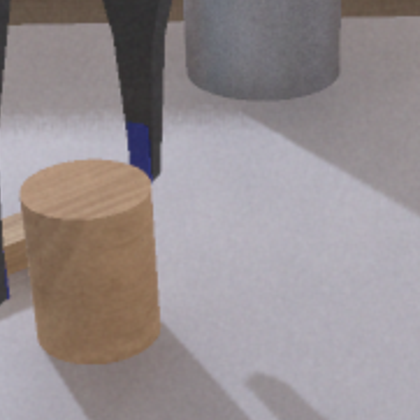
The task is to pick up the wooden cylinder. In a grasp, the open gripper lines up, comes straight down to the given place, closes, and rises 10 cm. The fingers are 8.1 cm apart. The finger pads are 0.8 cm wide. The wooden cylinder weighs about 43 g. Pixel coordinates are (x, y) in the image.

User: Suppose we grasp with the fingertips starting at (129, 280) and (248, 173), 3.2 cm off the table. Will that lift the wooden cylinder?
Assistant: No.
